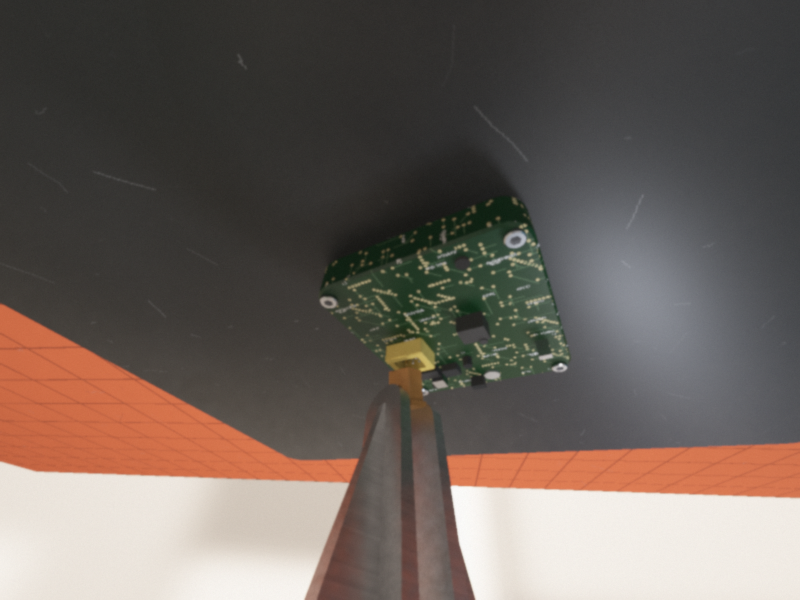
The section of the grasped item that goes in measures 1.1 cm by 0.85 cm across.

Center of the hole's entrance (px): [410, 364]
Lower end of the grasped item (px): [404, 370]
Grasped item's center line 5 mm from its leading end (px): [405, 383]
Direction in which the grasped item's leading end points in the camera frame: [-0.05, -0.89, 0.45]
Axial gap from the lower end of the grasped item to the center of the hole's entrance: 2.5 mm
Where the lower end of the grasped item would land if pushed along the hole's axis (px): [405, 365]
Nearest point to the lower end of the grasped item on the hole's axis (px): [409, 370]
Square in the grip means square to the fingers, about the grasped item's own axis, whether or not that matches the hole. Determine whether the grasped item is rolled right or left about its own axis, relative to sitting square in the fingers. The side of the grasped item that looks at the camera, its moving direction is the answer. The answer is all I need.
Right
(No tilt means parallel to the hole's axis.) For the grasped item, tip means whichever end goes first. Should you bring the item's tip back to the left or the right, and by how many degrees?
The right, 6°
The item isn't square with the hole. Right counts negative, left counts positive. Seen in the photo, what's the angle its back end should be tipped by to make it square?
6°
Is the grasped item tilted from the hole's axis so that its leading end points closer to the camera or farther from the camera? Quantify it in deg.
Closer, 14 degrees
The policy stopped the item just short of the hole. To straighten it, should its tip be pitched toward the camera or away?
Its tip should be pitched away from the camera.
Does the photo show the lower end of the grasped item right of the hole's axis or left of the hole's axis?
Left
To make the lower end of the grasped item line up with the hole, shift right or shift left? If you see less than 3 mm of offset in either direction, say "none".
none
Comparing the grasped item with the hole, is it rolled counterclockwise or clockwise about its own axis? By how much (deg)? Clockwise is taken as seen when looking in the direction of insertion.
Counterclockwise, 13 degrees
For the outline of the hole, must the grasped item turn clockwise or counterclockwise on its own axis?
Clockwise
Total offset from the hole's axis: 2.2 mm
